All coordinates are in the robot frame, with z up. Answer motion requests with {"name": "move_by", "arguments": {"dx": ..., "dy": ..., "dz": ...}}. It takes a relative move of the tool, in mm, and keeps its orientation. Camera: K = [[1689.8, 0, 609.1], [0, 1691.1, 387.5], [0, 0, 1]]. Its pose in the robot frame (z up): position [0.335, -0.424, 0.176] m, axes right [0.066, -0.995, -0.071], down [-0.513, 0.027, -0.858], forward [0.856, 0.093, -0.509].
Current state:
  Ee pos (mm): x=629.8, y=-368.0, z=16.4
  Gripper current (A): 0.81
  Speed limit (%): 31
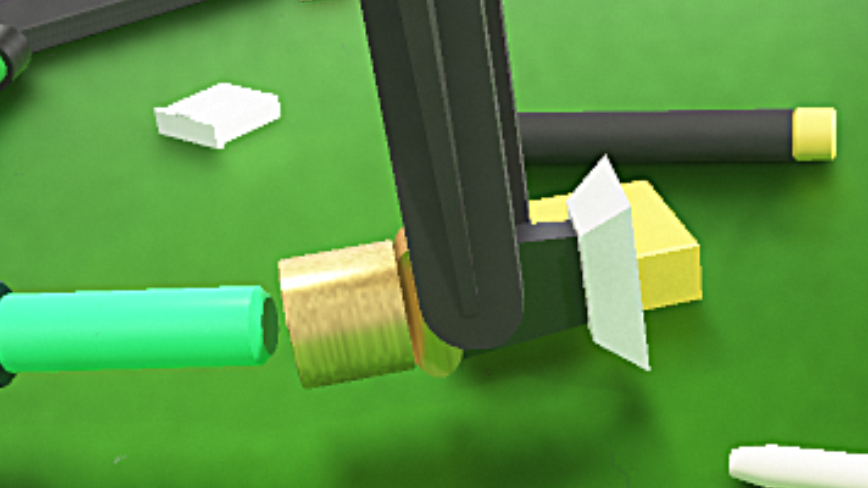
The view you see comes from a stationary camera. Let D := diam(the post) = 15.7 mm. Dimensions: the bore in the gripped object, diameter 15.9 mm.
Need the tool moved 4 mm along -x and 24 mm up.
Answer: {"name": "move_by", "arguments": {"dx": -4.0, "dy": 0.0, "dz": 24.0}}
